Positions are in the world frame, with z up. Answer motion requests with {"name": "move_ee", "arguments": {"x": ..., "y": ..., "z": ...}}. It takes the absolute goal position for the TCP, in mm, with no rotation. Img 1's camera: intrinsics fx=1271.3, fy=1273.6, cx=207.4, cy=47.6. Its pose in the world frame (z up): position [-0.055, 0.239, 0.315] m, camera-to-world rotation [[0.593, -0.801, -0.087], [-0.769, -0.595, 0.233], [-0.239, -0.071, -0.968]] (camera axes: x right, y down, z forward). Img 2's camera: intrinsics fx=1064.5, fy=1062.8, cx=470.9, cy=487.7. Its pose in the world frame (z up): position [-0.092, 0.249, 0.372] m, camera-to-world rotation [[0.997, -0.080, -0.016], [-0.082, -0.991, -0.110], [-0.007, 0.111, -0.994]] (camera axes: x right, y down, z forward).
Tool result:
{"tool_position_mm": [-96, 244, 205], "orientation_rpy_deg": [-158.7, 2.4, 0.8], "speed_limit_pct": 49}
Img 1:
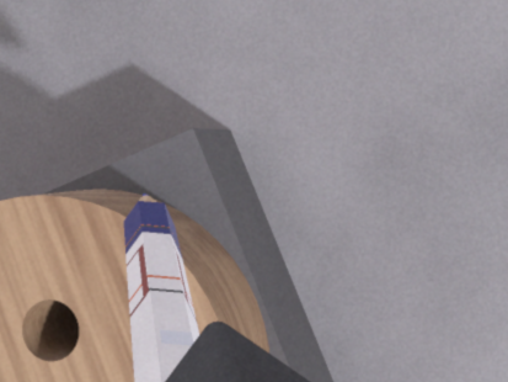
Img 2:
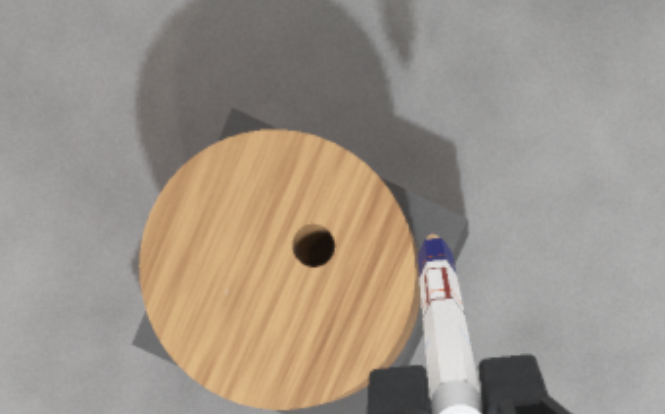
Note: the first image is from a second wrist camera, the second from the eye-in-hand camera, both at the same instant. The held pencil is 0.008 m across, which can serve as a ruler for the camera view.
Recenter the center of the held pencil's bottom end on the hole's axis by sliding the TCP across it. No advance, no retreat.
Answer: {"name": "move_ee", "arguments": {"x": -125, "y": 244, "z": 205}}

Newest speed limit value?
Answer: 49%
